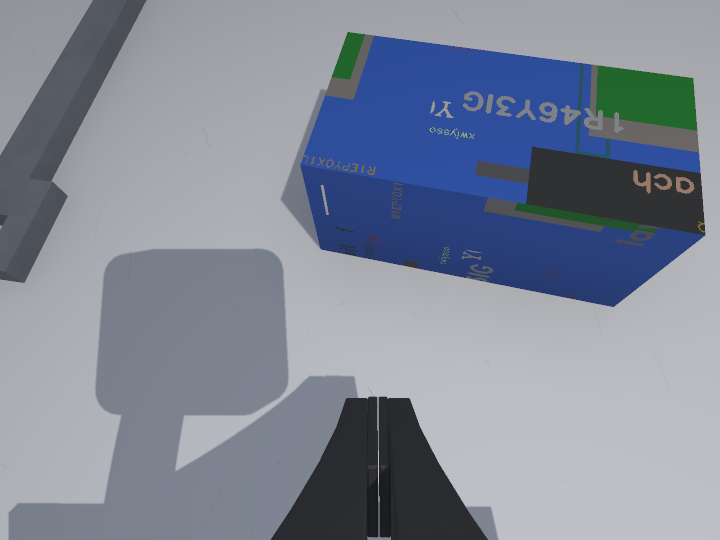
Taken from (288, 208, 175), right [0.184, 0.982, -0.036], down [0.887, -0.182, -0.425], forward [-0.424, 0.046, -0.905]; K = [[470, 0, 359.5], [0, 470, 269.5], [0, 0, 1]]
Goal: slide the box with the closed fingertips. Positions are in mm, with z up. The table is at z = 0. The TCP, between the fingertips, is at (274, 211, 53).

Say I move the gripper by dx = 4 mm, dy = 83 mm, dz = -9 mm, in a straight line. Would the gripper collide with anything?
No

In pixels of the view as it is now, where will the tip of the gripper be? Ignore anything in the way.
(682, 384)
